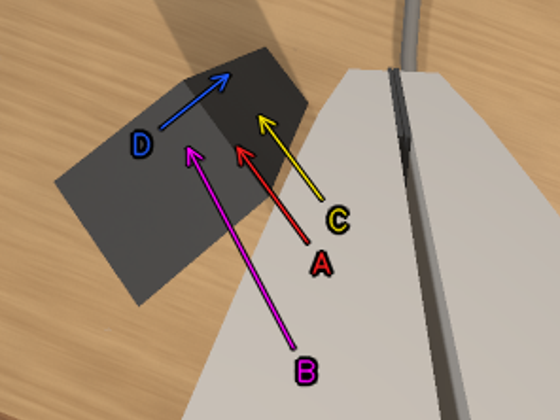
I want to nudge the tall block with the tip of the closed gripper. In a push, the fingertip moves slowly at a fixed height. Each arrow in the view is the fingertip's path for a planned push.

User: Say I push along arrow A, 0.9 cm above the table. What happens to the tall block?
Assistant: It slides, and turns clockwise by about 25° (seen from above).
